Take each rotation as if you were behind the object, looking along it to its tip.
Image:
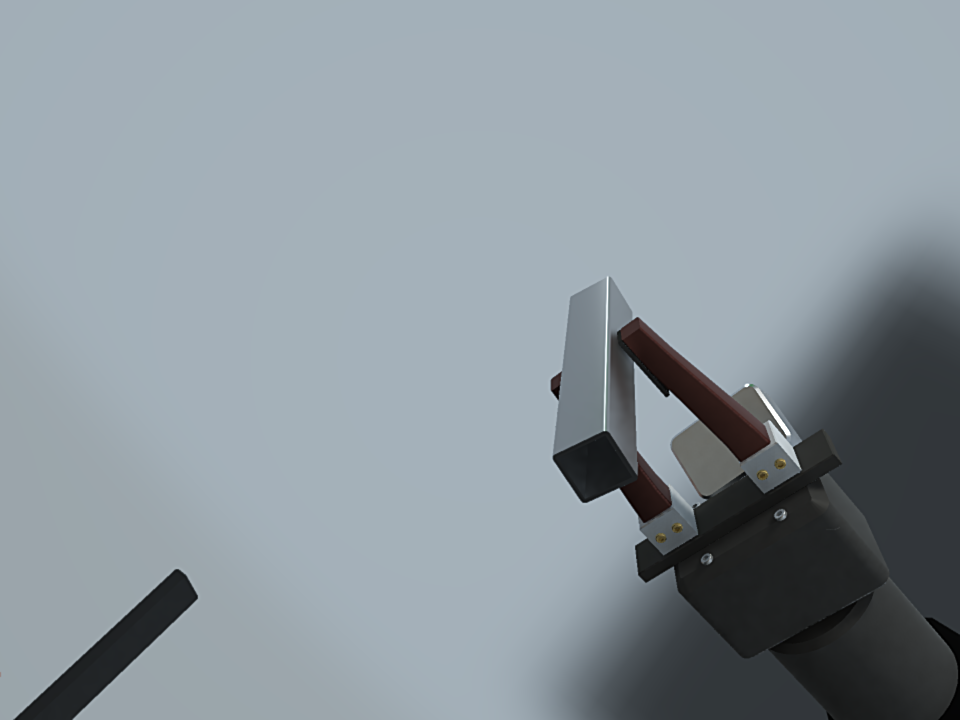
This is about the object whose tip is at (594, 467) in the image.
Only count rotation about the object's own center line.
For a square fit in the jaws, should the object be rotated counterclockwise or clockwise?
clockwise
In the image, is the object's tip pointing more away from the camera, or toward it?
toward
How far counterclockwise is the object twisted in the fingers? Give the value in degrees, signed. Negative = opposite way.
+8.5
